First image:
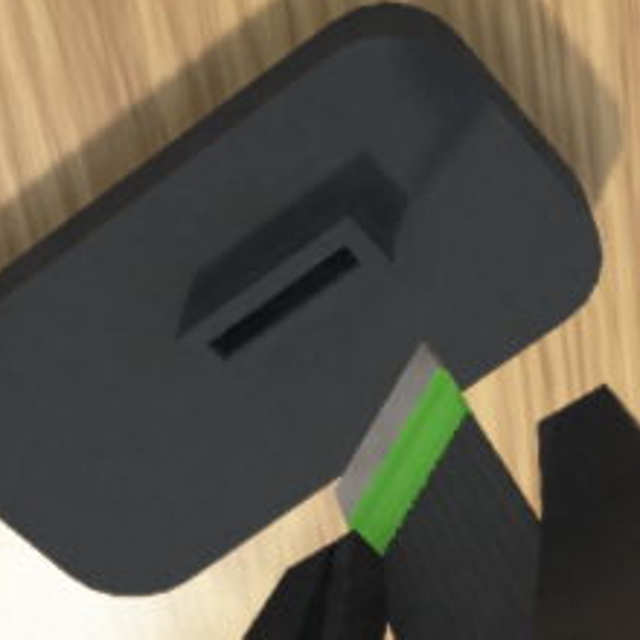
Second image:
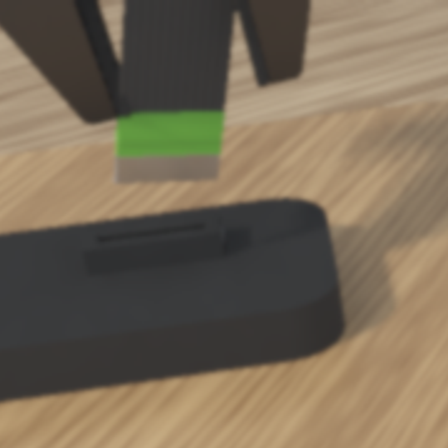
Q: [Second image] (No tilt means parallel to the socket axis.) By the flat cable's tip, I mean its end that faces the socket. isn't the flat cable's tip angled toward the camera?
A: no

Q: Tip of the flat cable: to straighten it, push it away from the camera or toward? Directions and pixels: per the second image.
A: Toward

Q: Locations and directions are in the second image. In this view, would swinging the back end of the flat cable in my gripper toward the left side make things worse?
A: No

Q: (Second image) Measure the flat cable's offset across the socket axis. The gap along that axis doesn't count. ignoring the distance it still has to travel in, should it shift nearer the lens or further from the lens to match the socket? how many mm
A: further from the lens, 8.7 mm

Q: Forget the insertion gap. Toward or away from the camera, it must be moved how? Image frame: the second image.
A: Away from the camera

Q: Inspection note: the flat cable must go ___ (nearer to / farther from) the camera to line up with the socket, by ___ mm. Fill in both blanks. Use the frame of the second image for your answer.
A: Farther from, 8.7 mm

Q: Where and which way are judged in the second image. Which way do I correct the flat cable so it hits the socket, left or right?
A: left

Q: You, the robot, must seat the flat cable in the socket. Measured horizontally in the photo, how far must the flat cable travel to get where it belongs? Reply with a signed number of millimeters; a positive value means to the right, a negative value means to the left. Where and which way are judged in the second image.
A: -3.6 mm

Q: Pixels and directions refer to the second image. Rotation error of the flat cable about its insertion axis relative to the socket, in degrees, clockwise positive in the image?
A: -18

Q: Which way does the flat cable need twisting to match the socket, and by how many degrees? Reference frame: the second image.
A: Clockwise, 18°

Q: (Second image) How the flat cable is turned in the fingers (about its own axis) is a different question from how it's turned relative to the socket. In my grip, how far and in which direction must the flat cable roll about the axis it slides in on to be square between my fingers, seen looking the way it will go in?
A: 17° clockwise

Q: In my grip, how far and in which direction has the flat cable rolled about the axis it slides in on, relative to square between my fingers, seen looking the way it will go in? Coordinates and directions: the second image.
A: 17° counterclockwise
